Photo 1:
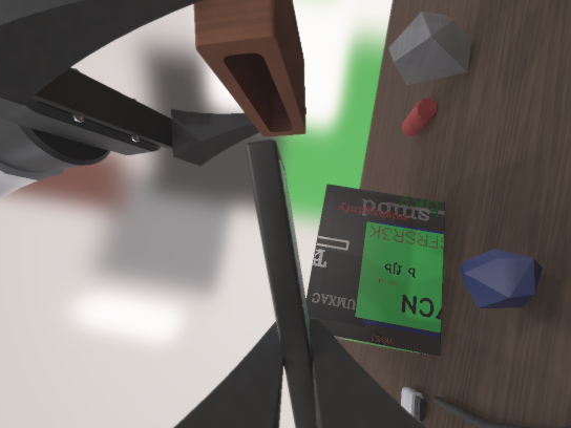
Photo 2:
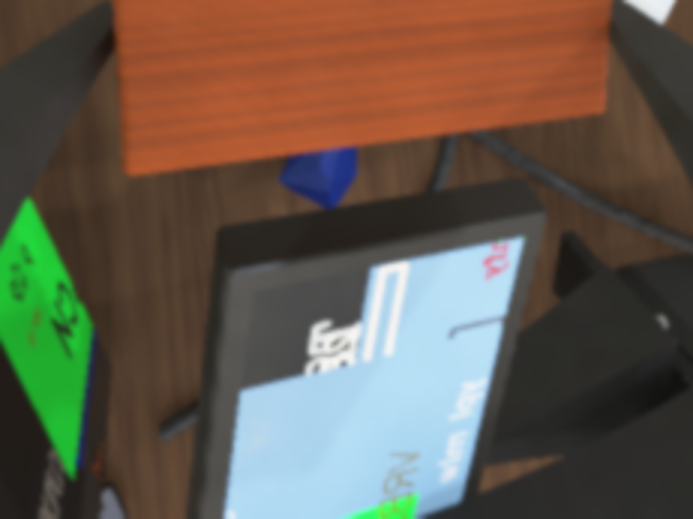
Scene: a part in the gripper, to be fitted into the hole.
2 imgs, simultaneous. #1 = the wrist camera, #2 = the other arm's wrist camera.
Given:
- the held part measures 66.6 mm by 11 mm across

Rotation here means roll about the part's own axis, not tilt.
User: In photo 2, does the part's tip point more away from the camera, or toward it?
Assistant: toward
